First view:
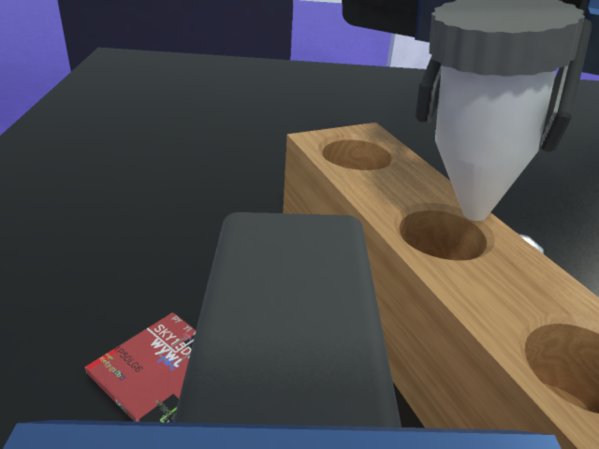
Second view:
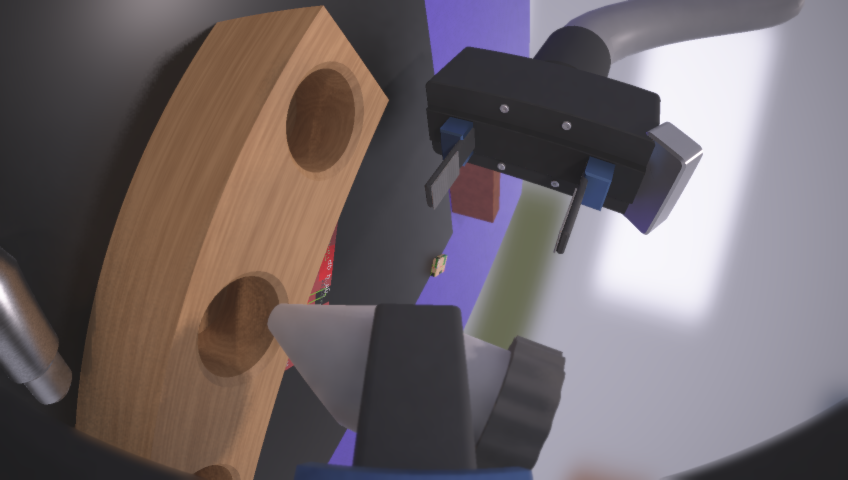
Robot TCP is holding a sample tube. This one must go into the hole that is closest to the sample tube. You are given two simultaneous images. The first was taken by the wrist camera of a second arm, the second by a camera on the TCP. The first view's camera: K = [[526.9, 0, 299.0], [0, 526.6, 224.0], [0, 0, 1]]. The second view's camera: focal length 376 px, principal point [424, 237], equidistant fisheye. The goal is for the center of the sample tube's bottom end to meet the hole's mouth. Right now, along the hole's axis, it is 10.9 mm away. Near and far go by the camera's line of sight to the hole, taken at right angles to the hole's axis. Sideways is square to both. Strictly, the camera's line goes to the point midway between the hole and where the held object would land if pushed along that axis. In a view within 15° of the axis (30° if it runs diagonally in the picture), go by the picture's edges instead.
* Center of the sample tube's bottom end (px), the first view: [475, 214]
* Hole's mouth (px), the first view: [443, 229]
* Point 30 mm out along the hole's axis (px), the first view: [465, 150]
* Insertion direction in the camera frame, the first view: [-0.06, 0.82, 0.57]
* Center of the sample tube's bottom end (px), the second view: [277, 317]
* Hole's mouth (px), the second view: [246, 331]
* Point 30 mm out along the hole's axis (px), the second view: [336, 383]
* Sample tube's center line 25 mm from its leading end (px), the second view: [367, 364]
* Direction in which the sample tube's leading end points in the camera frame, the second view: [-0.91, -0.34, 0.25]
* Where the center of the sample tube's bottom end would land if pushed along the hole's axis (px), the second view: [248, 300]
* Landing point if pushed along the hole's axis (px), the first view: [466, 241]

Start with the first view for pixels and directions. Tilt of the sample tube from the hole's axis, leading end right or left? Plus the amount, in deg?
7 degrees right

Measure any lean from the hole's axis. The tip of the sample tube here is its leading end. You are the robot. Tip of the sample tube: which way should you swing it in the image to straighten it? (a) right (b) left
b

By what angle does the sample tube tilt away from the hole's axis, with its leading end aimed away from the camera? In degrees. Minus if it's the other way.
3

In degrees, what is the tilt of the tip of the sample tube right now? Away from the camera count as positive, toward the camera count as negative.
+3°

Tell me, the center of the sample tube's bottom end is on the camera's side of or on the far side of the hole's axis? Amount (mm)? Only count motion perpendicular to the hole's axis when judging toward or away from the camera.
3.5 mm to the camera's side

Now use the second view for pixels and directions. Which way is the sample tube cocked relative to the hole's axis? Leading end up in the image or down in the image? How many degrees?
1 degree up

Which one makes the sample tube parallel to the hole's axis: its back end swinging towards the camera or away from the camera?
Towards

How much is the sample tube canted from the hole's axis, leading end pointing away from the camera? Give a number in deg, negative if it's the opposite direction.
-7
